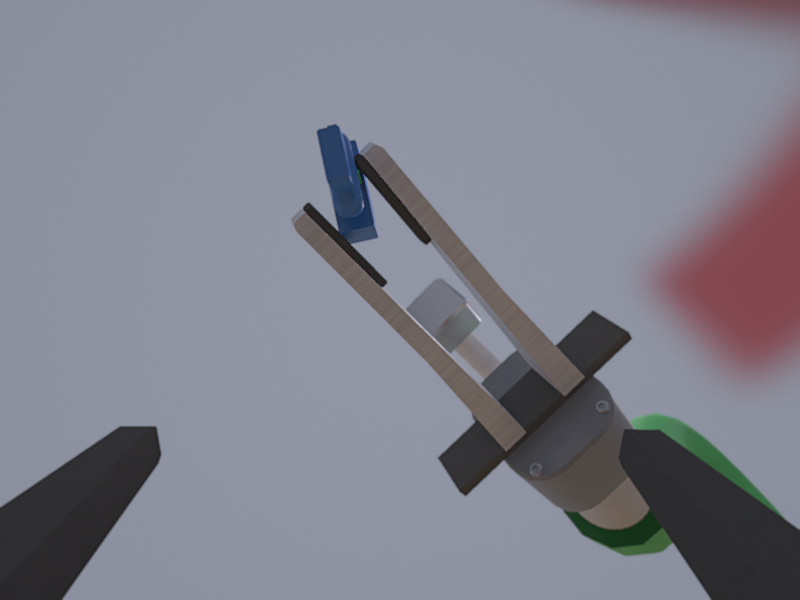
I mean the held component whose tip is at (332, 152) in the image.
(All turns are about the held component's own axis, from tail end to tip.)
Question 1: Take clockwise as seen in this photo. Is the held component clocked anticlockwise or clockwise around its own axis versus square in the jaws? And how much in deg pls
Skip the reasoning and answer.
31.0° clockwise
